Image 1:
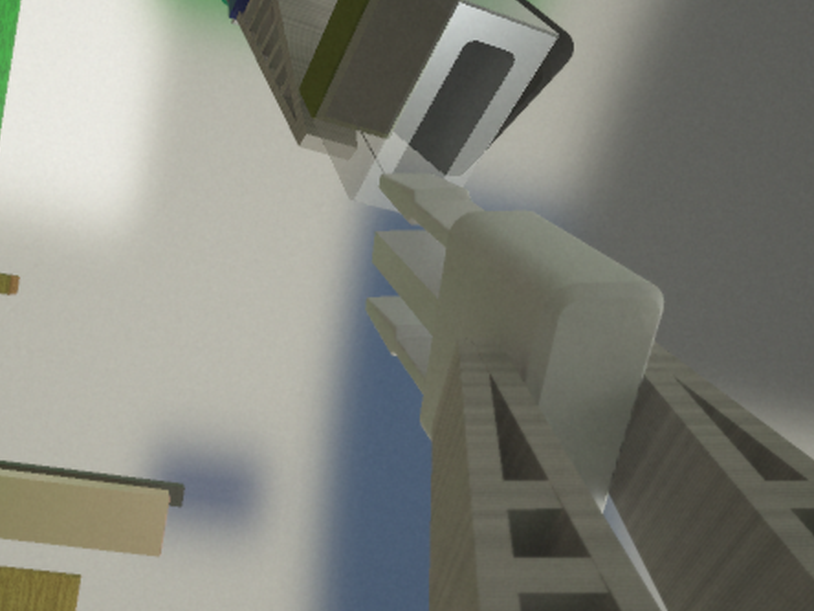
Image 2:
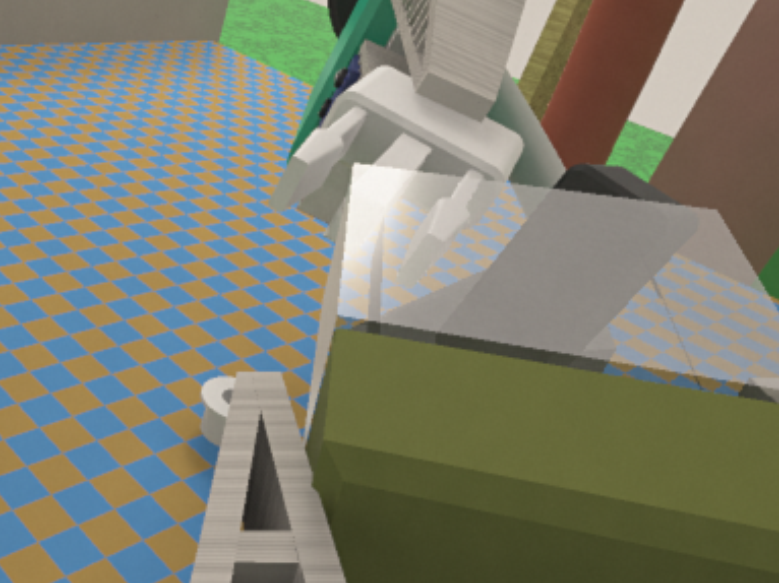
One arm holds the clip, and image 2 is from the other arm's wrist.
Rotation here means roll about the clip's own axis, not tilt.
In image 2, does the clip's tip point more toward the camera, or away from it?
Toward
